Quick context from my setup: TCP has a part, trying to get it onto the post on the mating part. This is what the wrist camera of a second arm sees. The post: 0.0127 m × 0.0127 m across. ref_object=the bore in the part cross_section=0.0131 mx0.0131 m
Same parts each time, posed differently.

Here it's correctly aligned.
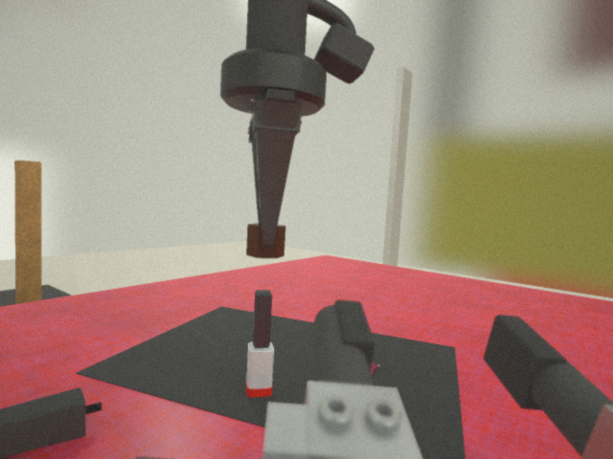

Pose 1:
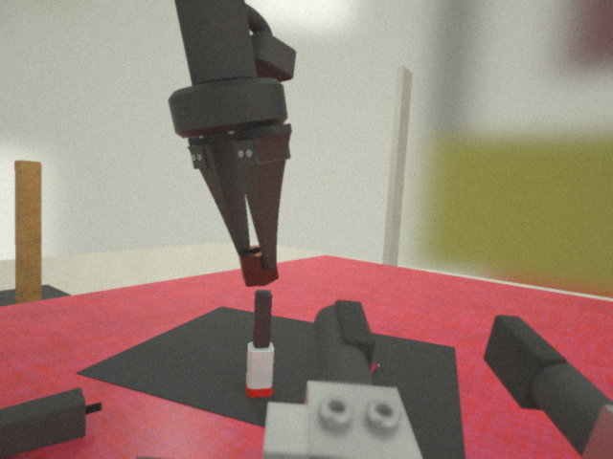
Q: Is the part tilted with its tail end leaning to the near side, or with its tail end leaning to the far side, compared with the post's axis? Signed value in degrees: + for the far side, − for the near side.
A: -10

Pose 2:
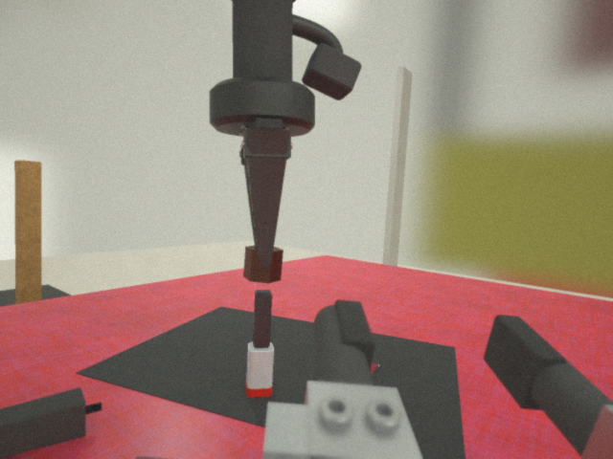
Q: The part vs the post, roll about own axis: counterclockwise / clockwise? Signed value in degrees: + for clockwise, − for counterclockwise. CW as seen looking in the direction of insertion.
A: 13
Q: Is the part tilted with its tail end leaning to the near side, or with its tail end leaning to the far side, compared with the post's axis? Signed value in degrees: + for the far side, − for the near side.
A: -1

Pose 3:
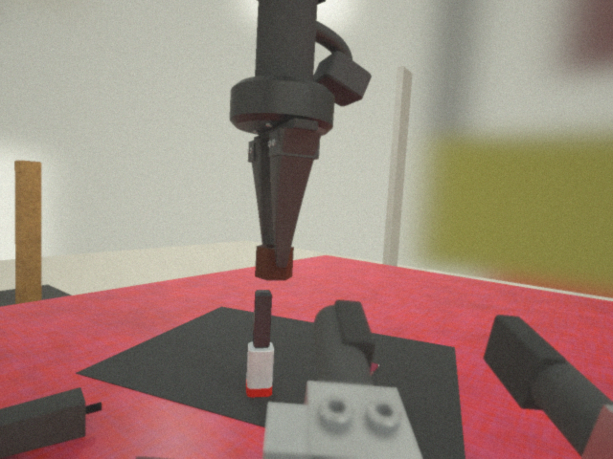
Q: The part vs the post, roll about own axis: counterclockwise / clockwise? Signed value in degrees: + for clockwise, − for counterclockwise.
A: -2
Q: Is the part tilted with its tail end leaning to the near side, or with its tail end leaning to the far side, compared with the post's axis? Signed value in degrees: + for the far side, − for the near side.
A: 0

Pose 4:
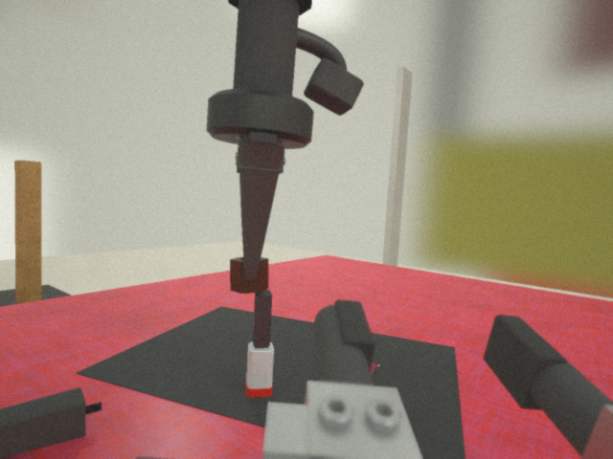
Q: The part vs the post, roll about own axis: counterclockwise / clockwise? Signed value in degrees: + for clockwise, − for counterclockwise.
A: -1
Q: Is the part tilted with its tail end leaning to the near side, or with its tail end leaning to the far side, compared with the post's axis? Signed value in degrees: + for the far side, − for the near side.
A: 2

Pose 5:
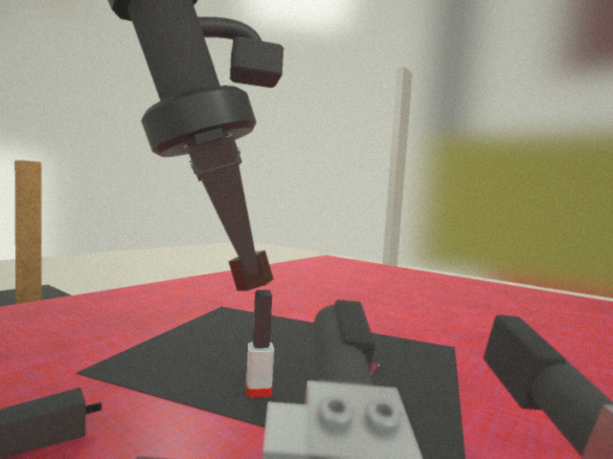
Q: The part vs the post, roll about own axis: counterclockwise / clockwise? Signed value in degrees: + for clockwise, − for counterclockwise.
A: -1
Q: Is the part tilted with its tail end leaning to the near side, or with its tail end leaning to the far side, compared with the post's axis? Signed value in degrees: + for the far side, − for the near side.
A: 2
